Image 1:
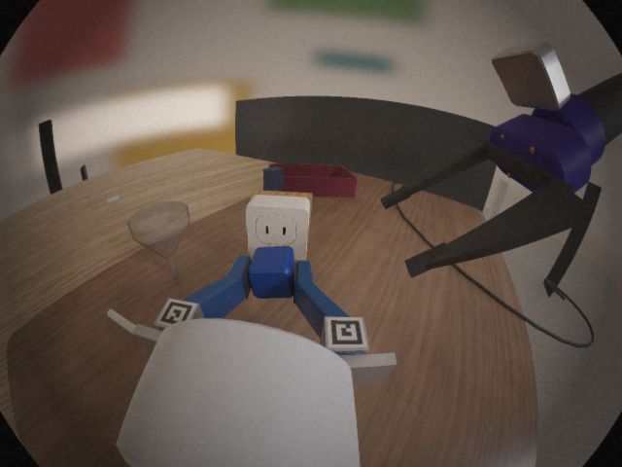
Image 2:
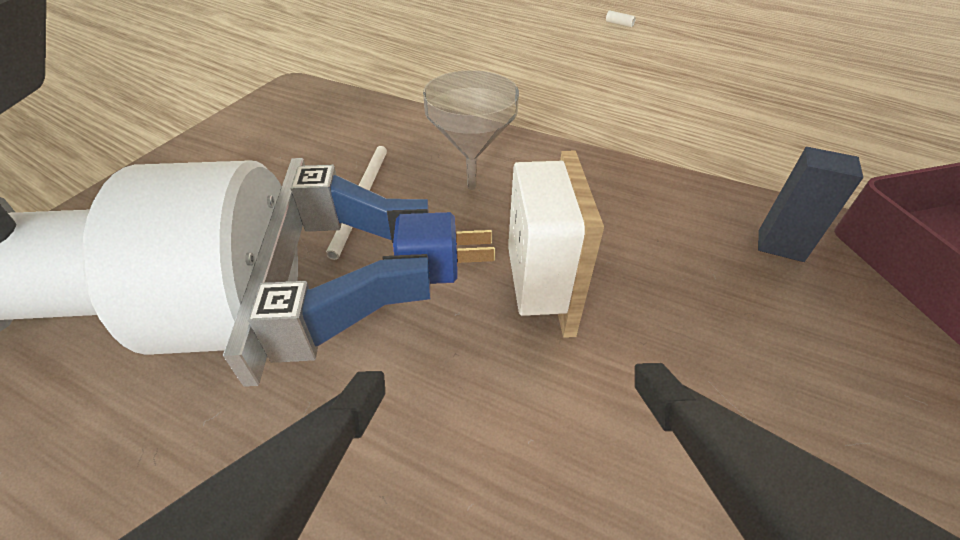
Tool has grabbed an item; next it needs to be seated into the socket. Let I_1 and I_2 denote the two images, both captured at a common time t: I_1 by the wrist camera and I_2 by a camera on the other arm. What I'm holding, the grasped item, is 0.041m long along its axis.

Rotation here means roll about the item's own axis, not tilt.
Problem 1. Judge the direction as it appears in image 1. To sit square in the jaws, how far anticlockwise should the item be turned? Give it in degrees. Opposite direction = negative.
-8
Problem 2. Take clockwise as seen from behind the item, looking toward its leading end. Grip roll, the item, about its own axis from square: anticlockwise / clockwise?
Anticlockwise
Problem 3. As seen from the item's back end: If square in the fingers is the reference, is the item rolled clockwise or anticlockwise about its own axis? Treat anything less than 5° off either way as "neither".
Anticlockwise
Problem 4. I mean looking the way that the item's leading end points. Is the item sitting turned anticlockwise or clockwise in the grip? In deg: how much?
Anticlockwise, 8°
